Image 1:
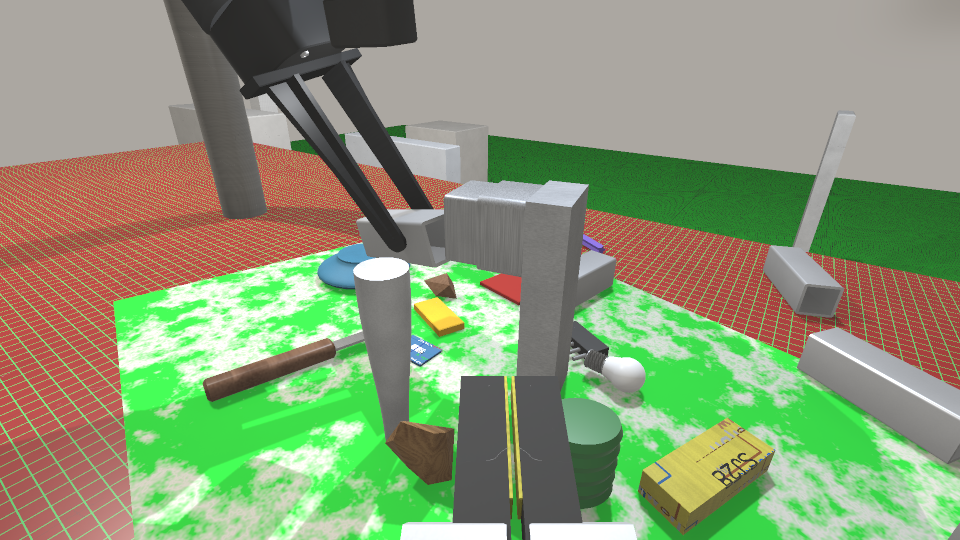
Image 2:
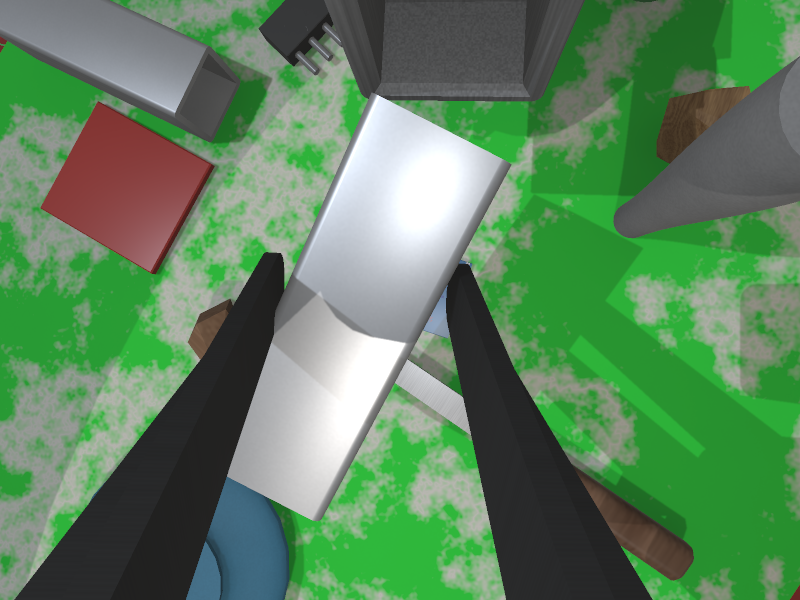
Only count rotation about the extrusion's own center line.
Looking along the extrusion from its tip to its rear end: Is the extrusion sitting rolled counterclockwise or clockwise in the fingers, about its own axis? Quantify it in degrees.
clockwise, 10.9°

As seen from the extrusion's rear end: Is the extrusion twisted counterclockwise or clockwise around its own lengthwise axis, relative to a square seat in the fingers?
counterclockwise

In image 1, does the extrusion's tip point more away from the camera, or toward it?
toward
